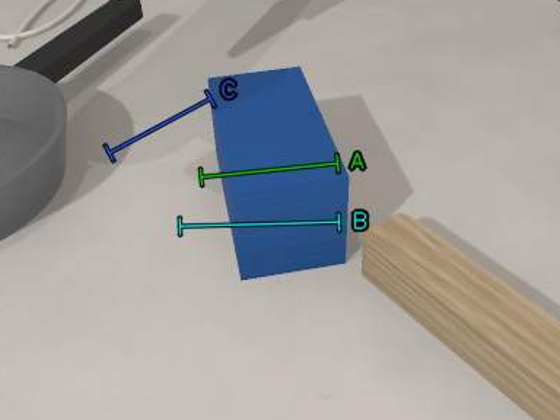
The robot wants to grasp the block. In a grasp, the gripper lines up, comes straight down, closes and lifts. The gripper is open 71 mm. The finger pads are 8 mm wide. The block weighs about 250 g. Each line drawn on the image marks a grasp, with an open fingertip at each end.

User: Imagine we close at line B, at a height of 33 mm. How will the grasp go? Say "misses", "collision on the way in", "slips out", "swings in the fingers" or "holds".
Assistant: collision on the way in
